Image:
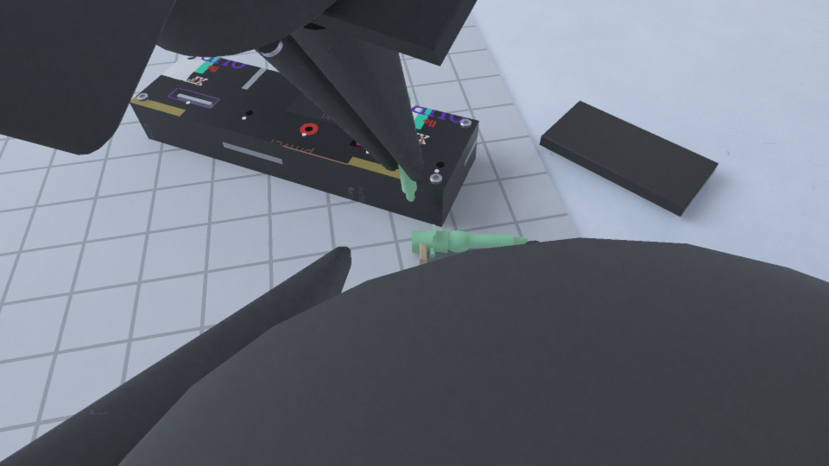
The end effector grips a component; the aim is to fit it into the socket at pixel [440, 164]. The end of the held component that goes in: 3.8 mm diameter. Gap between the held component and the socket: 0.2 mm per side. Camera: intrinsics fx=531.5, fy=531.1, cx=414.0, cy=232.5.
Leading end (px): (411, 199)
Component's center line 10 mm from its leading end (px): (408, 183)
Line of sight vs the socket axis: 46 deg
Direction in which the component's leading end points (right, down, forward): [0.10, 0.68, 0.73]
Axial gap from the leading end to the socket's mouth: 0.03 cm
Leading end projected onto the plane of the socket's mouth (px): (411, 200)
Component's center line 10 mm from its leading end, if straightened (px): (410, 184)
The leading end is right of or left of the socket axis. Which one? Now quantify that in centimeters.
Left, 1.39 cm
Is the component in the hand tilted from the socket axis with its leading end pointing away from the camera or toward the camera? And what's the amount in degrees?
Toward, 4 deg
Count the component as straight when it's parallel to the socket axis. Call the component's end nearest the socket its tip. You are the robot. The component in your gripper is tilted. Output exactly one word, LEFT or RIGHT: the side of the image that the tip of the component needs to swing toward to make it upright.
LEFT
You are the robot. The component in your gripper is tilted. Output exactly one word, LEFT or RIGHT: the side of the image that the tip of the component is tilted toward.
RIGHT
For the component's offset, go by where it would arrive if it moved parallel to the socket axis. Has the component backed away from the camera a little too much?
No
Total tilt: 6 deg
